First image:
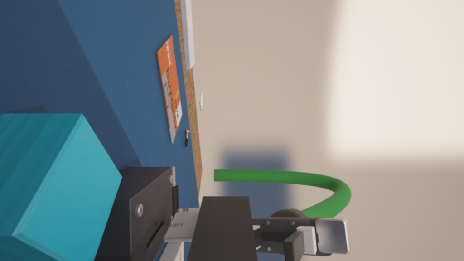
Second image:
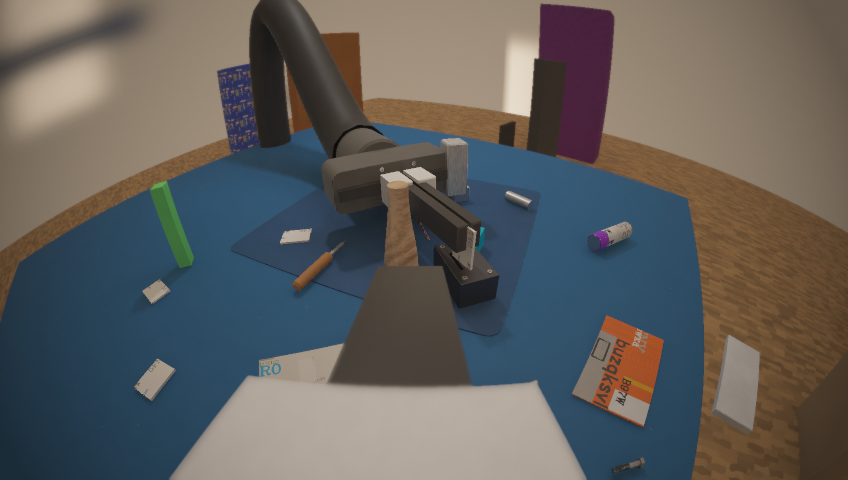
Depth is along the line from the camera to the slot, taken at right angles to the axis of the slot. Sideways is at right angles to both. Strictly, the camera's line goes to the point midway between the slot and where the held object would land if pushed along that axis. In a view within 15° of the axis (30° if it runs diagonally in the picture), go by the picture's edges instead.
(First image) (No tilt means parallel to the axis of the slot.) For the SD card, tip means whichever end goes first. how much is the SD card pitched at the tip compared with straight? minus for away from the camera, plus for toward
-4°

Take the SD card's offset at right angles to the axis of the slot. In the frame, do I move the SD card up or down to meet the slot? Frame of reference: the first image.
down

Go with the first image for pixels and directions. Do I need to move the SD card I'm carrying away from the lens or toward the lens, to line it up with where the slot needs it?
I need to move it toward the lens.

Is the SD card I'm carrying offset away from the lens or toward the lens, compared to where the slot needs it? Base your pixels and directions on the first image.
It's offset away from the lens.

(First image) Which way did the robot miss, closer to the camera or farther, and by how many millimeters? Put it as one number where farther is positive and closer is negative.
+8.3 mm
